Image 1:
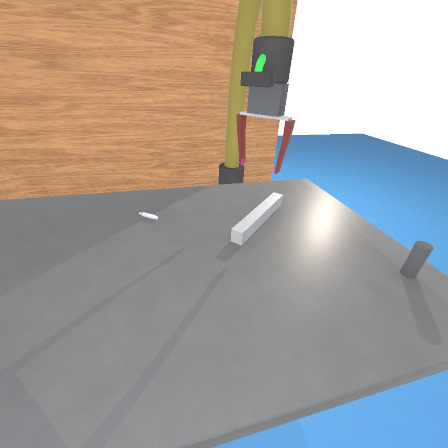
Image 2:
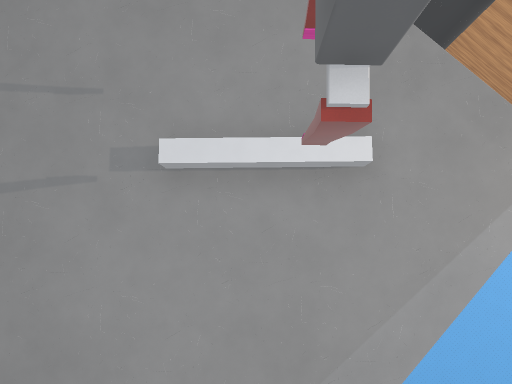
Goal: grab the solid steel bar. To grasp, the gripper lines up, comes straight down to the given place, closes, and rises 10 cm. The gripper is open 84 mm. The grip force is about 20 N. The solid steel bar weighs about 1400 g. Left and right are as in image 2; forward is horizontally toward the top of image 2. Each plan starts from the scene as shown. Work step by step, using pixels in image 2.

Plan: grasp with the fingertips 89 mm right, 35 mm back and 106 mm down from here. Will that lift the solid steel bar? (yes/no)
Open fingertips: [382, 194] and [380, 119]
Their height above the table: 7 mm
Way in: clear.
Between the pads: nothing. They close 7 mm to the side of it.
Answer: no

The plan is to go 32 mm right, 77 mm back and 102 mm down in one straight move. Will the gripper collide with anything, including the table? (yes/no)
Path of the gripper's tip: [314, 88] to [331, 194]
Height above the table: 113 mm to 11 mm
After 106 mm, a finger hits the solid steel bar at [332, 136].
Answer: yes
